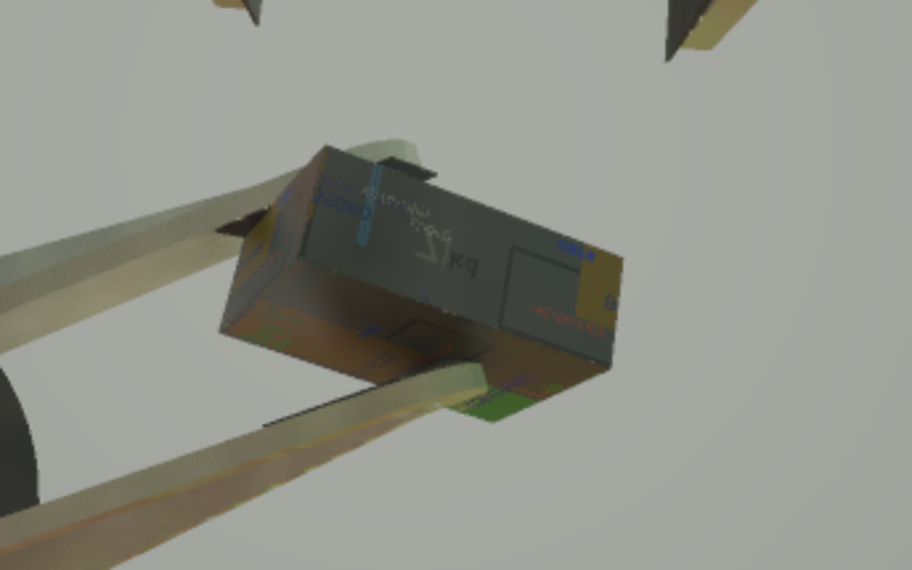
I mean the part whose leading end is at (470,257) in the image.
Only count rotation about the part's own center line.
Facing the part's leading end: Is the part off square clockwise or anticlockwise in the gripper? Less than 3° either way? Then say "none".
Clockwise
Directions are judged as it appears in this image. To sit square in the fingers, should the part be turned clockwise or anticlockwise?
Anticlockwise
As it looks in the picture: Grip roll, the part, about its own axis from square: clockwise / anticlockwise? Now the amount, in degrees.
29° clockwise
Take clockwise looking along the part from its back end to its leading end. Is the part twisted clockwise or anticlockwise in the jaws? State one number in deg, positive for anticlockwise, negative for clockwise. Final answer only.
29
